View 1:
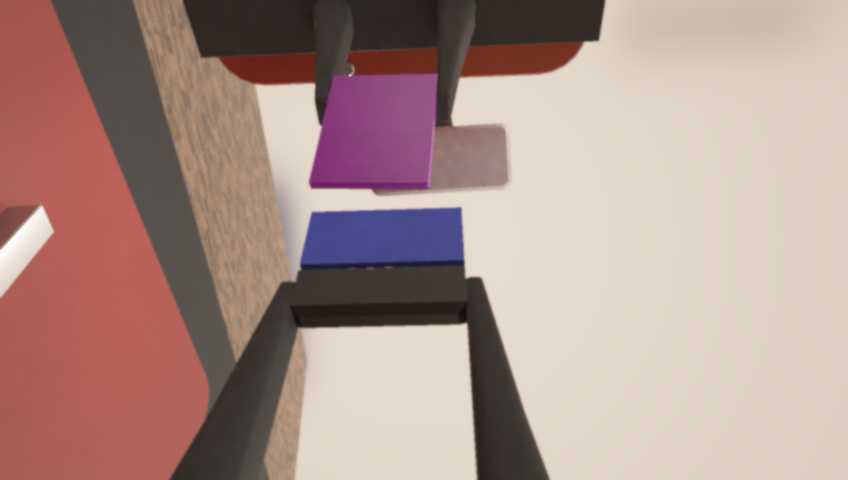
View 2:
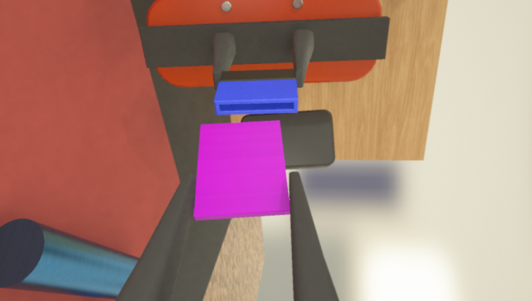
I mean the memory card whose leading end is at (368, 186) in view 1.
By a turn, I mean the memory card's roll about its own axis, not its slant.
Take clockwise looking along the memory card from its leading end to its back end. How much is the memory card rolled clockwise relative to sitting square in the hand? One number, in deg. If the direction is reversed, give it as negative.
-2
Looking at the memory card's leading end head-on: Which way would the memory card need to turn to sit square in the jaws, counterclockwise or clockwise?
Clockwise
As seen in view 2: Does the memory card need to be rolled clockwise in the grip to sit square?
No
